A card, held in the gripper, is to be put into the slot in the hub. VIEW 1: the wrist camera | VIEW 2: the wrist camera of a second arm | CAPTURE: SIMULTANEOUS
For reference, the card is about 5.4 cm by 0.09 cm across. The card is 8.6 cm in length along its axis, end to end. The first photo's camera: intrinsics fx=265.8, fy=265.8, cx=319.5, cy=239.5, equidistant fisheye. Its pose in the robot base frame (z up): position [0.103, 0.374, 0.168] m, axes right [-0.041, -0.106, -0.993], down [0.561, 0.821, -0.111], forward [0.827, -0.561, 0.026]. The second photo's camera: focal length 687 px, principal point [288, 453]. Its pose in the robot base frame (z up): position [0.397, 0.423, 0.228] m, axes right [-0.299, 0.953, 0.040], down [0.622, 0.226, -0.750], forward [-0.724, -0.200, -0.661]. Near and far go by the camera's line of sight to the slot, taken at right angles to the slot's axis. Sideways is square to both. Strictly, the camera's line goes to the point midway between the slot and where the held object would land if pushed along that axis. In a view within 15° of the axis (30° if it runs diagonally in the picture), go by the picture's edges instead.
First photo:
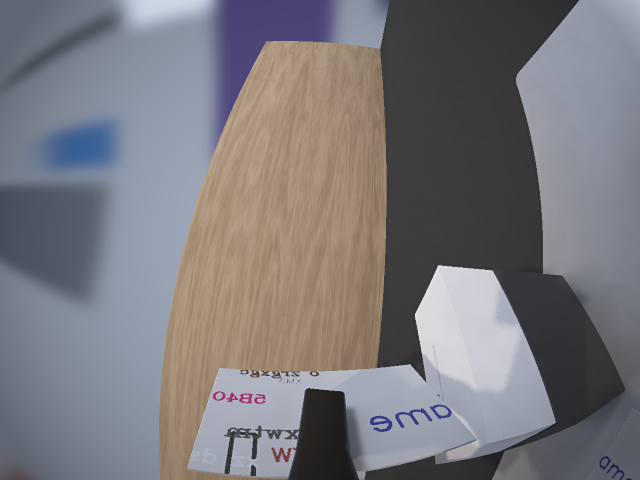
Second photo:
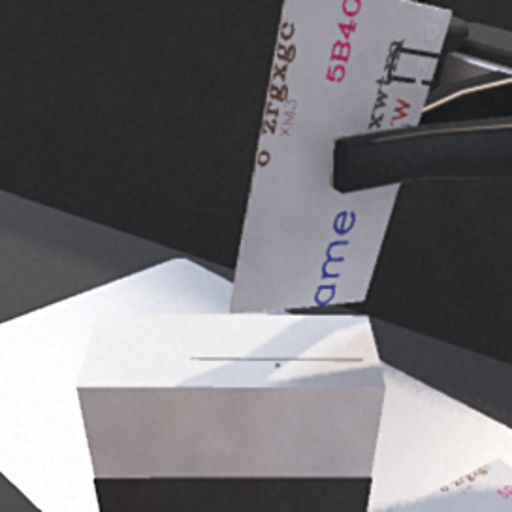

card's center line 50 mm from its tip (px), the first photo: [311, 414]
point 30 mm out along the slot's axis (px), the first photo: [380, 394]
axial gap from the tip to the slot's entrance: 10 mm
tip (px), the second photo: [300, 307]
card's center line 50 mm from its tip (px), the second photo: [340, 145]

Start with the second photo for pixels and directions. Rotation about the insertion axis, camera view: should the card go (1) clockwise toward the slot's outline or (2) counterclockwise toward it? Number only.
1

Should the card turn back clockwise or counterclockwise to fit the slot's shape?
clockwise

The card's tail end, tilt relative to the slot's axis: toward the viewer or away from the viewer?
away

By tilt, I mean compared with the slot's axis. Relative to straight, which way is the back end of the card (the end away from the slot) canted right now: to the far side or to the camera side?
Far side
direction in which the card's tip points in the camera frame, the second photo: [-0.21, 0.78, 0.59]
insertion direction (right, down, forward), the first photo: [0.99, 0.11, -0.03]

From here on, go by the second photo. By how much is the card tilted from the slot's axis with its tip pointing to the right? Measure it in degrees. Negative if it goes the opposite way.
-9.9

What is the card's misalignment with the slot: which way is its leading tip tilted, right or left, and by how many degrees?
Left, 9.9 degrees

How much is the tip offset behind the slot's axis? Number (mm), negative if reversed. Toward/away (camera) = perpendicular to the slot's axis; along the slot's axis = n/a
+16
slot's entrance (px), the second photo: [277, 359]
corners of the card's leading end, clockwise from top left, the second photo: [232, 313], [359, 300], [360, 301], [233, 314]
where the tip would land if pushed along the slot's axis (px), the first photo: [460, 395]
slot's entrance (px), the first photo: [441, 393]
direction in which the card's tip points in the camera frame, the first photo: [0.99, 0.05, 0.15]
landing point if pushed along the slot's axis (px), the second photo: [298, 334]
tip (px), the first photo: [438, 397]

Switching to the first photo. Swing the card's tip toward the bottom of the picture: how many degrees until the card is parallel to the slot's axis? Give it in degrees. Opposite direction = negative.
+8.2

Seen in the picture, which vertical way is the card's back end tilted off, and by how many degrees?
Down, 8.2°
